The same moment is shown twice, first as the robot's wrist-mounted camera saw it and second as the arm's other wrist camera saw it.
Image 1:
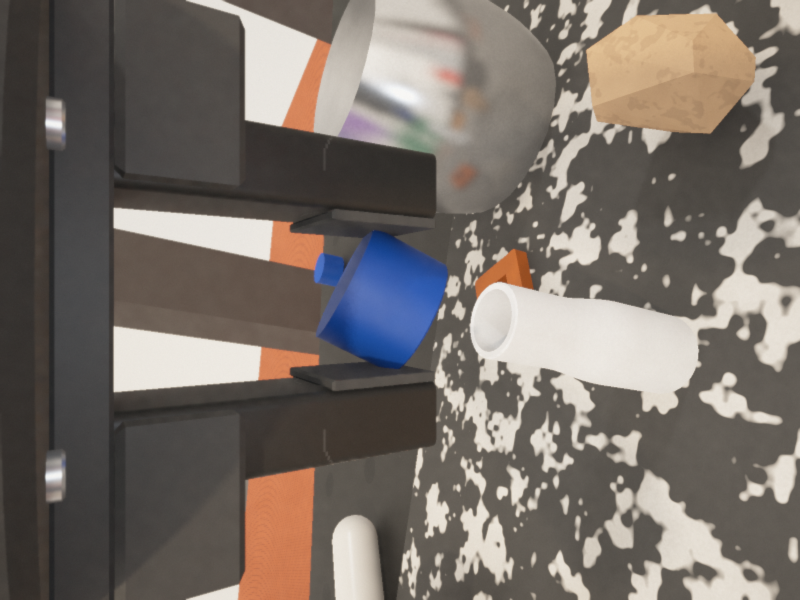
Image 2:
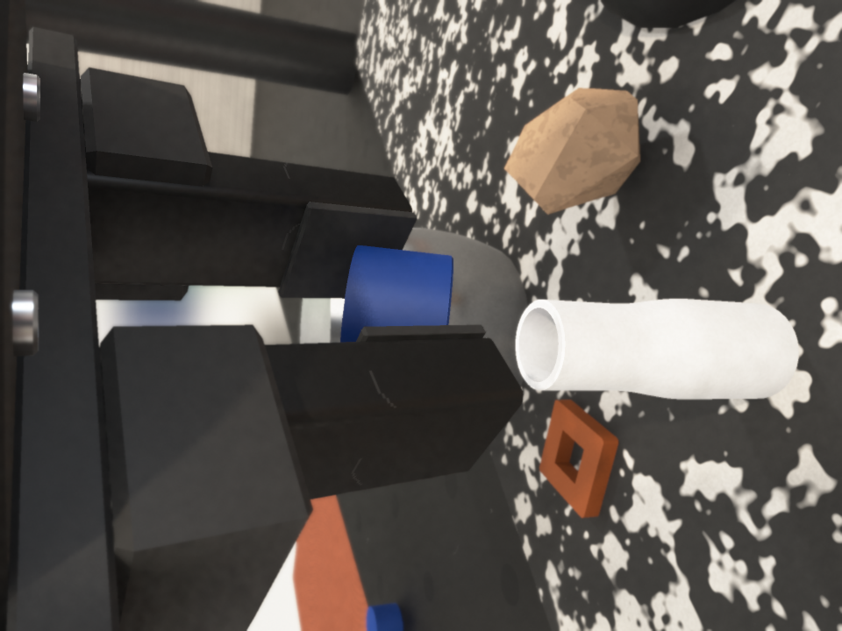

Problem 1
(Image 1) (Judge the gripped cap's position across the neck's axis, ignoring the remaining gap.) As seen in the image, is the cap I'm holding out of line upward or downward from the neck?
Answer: downward
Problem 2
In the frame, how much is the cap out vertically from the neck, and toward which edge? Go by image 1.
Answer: 2 mm, toward the bottom edge
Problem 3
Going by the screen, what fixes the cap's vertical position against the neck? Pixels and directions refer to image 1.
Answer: Bring it higher
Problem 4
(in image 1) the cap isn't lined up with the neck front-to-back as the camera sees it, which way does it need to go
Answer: back, away from the camera
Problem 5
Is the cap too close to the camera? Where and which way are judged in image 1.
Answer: Yes.
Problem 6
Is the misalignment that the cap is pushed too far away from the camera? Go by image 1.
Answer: No
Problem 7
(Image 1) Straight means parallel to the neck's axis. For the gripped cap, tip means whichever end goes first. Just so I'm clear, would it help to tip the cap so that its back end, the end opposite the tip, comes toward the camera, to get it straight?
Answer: Yes
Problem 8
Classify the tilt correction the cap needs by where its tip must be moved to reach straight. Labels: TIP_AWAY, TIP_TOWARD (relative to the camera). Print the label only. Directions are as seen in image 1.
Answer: TIP_AWAY
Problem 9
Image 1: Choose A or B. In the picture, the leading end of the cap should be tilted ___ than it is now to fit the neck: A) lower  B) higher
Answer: B
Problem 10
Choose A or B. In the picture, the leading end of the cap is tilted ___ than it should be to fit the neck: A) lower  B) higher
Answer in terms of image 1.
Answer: A
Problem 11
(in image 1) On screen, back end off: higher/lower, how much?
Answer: Higher, 16°
